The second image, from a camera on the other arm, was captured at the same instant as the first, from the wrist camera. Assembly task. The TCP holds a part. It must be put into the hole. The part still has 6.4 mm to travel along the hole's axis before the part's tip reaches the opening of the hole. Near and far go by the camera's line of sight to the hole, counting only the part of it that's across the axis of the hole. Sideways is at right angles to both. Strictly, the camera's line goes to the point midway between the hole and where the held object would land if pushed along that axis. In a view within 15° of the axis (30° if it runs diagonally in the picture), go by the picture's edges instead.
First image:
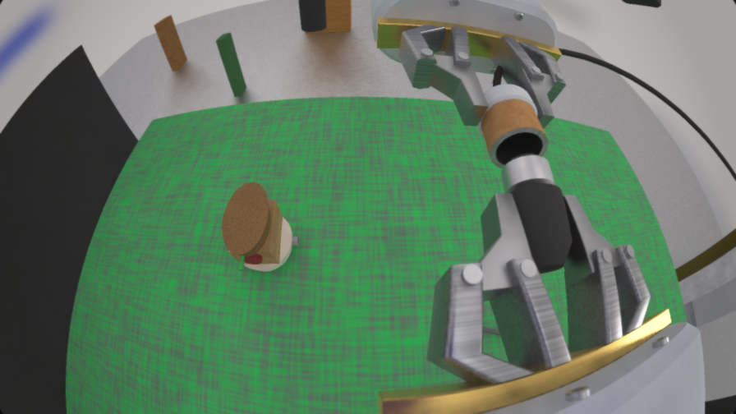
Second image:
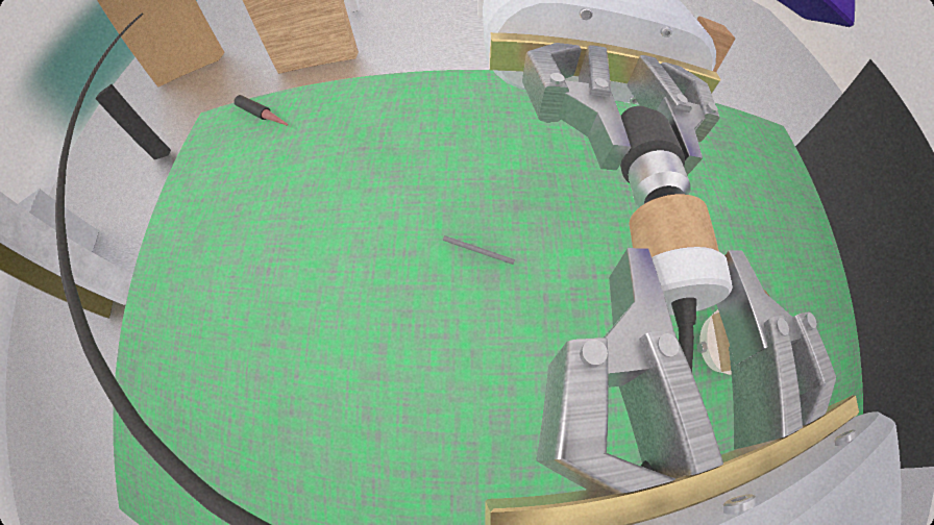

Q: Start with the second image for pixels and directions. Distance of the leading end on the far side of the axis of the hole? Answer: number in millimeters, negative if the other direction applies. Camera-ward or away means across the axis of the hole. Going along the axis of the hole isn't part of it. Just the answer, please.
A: 0
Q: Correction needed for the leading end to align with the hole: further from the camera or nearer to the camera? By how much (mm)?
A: 0 mm
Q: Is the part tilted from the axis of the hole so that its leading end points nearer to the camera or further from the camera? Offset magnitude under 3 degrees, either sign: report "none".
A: Nearer
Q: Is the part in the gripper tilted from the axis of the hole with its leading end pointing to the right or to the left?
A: Right
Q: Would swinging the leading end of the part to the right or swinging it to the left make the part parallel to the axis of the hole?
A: Left
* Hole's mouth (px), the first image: x=519, y=150
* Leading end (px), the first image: x=523, y=164
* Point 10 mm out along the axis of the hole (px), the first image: x=527, y=172
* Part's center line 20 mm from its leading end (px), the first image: x=534, y=216
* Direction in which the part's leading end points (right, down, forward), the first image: [0.08, -0.91, 0.42]
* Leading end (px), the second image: x=664, y=200
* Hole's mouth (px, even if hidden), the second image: x=668, y=219
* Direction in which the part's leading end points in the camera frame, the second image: [-0.11, 0.87, -0.48]
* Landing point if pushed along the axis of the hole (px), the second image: x=669, y=219
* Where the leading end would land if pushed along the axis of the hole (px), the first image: x=519, y=150
